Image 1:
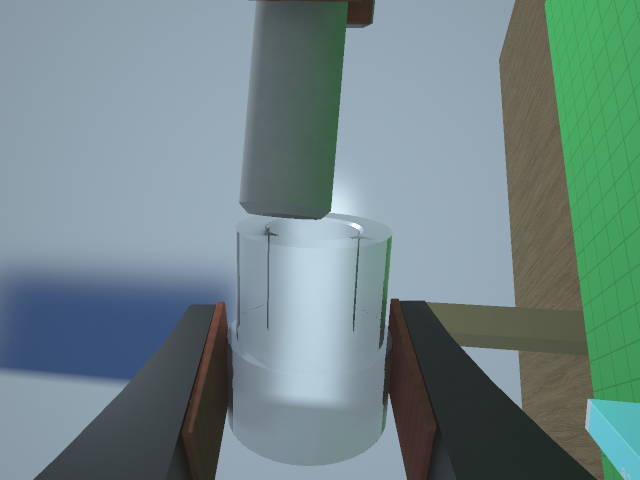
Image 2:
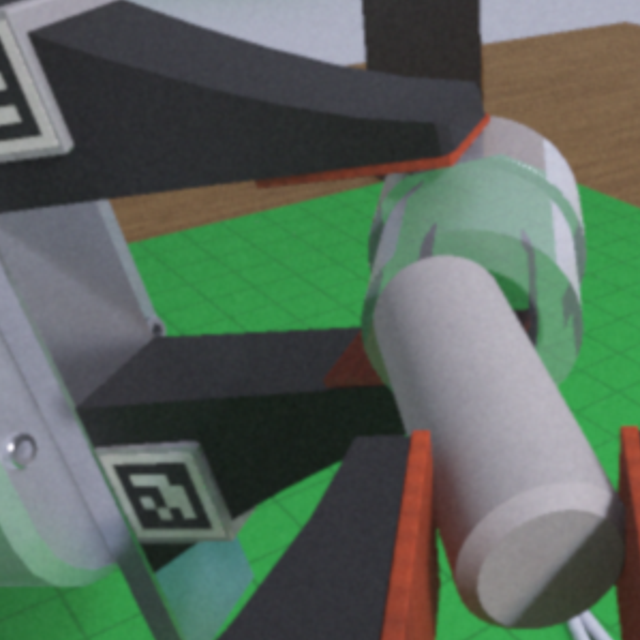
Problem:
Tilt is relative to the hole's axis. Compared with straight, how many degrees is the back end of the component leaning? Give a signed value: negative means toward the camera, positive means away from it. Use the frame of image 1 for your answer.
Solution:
+15°

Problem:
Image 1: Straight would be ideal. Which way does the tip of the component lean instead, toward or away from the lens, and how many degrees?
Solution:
Toward the lens, 15°

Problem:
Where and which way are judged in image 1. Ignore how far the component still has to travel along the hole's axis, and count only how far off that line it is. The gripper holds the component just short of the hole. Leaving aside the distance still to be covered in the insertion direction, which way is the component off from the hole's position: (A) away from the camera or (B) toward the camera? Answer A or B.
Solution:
B

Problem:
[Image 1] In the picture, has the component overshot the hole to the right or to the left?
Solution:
It has overshot to the left.

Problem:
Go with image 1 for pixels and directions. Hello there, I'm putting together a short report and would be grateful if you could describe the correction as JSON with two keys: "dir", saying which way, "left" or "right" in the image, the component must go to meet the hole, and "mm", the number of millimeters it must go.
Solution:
{"dir": "right", "mm": 4}

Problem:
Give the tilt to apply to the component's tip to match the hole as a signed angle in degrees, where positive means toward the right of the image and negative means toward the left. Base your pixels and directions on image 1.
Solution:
+3°
